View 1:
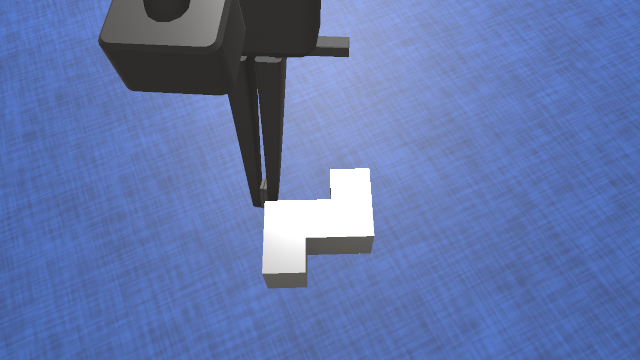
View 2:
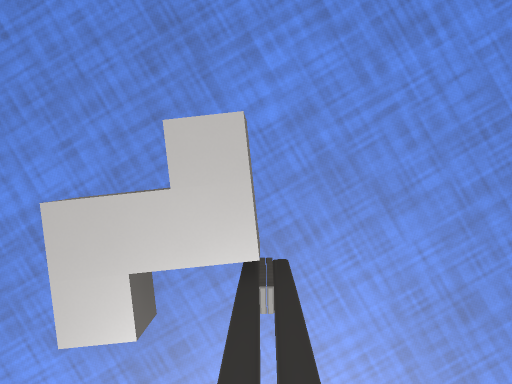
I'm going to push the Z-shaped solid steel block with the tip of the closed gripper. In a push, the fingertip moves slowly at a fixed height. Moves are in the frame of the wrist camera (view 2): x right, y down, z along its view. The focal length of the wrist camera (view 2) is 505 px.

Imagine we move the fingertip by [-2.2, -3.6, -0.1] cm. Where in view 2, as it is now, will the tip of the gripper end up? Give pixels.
[209, 174]

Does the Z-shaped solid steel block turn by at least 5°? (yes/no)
yes

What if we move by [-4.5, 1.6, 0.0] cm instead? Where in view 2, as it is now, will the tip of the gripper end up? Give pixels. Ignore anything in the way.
[148, 312]

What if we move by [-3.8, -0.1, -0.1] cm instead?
[165, 268]
